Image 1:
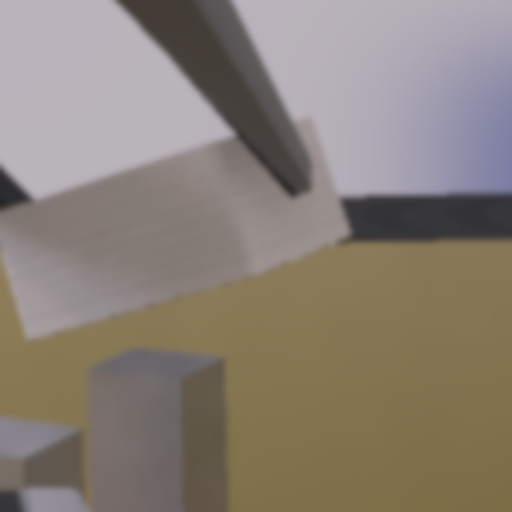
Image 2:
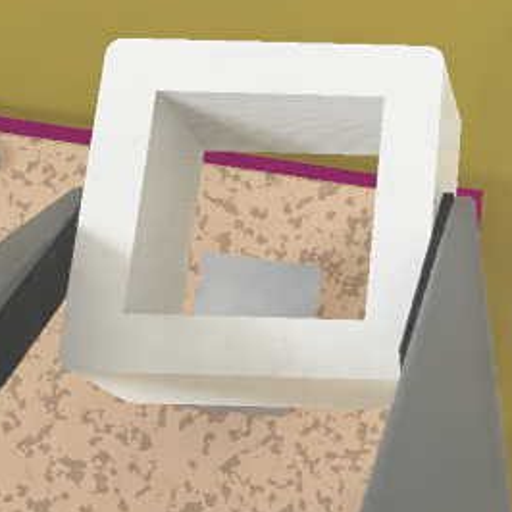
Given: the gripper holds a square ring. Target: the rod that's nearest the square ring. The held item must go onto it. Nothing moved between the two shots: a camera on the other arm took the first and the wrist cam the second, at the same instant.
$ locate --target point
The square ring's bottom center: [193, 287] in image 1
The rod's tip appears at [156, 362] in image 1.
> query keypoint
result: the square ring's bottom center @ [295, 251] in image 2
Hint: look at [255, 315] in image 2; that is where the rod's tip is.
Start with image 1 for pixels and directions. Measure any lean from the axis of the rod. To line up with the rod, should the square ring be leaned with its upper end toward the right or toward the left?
Its upper end should be leaned toward the right.

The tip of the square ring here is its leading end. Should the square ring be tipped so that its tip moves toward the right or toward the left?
Its tip should move toward the left.

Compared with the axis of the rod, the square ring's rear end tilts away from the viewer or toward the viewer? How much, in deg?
9 degrees away

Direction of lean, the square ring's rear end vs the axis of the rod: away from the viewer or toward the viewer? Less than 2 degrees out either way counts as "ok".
away

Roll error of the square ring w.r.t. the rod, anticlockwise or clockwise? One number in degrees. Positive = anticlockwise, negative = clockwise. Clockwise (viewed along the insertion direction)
1

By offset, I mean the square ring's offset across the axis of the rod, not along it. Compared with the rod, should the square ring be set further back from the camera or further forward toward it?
Further forward

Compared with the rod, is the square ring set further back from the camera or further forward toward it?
Further back
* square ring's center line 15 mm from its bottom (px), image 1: [164, 196]
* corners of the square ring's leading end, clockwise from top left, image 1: [23, 343], [140, 296], [355, 234], [257, 276]
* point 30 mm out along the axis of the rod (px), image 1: [151, 172]
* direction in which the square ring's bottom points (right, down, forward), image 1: [0.30, 0.94, -0.14]
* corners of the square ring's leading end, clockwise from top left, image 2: [160, 102], [462, 110], [441, 412], [117, 402]
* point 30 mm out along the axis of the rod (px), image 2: [275, 262]
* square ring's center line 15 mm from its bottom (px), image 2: [268, 216]
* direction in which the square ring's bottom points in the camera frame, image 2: [0.00, 0.31, 0.95]
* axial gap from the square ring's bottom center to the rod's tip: 11 mm
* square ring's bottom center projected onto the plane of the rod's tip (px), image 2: [287, 271]
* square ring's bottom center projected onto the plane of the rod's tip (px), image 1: [195, 355]
